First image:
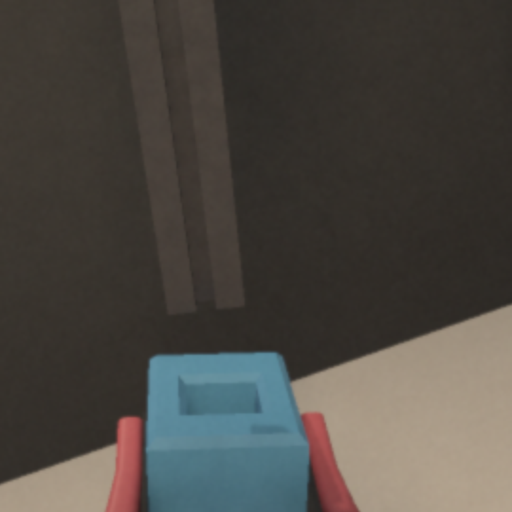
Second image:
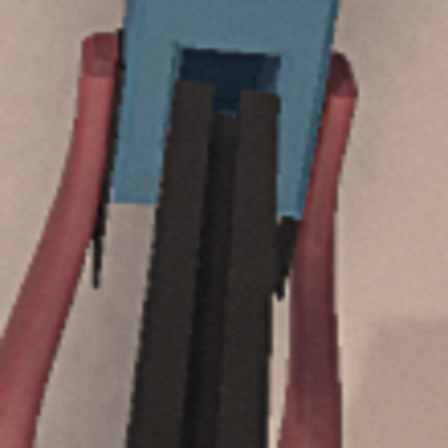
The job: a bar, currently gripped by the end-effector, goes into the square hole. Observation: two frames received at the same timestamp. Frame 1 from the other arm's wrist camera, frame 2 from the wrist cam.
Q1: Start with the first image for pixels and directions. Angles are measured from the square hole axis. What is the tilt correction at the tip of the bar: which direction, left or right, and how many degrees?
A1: Left, 6.1°
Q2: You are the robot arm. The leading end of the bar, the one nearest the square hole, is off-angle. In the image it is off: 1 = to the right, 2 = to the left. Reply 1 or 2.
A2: 1
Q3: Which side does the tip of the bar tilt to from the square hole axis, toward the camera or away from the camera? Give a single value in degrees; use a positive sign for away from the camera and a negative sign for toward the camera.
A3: 6.5
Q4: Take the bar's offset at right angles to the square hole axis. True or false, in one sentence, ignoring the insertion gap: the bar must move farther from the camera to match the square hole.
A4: False, it must not move farther from the camera.
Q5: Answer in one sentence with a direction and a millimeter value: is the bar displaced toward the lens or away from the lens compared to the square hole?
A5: It is displaced 3.4 mm away from the lens.
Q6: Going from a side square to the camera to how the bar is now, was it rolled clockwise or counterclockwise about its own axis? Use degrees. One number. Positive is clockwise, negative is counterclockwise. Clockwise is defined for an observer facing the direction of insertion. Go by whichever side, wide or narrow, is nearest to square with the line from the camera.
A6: 1.5
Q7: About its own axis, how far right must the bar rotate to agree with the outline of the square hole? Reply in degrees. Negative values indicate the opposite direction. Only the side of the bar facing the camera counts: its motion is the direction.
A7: 1.1
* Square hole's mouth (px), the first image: (222, 392)
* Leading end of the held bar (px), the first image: (205, 293)
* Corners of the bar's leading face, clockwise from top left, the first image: (168, 281), (239, 272), (245, 306), (168, 315)
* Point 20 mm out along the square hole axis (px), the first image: (223, 303)
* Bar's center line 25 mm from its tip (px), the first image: (189, 173)
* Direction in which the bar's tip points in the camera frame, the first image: [0.11, 0.85, 0.52]
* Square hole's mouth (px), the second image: (226, 102)
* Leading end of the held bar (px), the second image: (219, 134)
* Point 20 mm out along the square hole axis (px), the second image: (238, 156)
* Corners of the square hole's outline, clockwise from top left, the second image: (183, 50), (283, 59), (268, 152), (171, 144)
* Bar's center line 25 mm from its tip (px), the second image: (211, 227)
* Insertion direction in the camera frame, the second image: [-0.04, -0.55, 0.83]
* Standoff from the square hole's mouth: 20.8 mm
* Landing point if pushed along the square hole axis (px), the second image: (208, 78)
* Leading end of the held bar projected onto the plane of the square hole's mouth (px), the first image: (206, 385)
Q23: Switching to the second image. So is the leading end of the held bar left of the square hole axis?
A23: Yes
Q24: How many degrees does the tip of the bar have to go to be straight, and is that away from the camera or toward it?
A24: 3.7°, away from the camera
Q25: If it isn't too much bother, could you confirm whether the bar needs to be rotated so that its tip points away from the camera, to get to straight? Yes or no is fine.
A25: Yes
